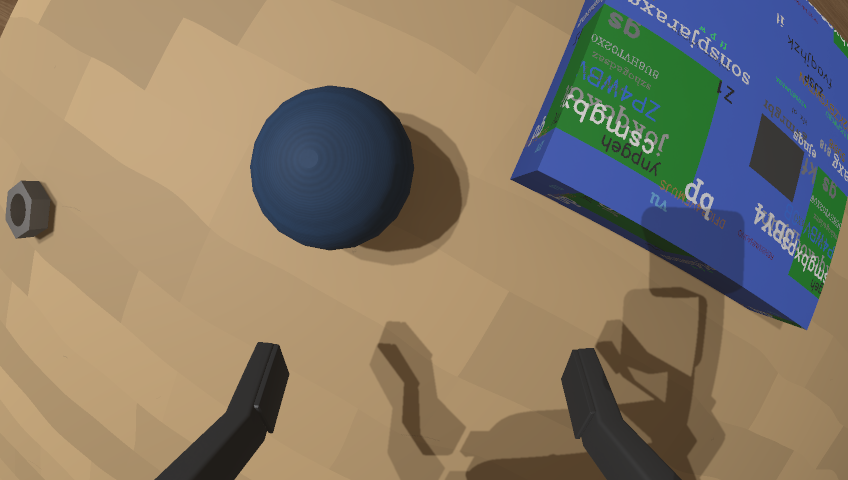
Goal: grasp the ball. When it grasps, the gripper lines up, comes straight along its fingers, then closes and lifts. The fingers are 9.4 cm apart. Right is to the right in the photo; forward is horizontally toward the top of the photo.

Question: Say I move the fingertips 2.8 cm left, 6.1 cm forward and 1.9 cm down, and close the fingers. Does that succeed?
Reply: Yes

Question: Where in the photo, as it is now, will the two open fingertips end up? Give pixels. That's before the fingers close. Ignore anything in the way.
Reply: (227, 180) and (479, 179)

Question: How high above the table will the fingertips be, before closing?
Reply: 4.1 cm

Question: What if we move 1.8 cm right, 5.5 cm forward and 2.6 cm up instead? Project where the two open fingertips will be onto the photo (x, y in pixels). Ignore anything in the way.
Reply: (308, 188) and (666, 198)

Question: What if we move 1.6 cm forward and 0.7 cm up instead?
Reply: (274, 320) and (576, 325)
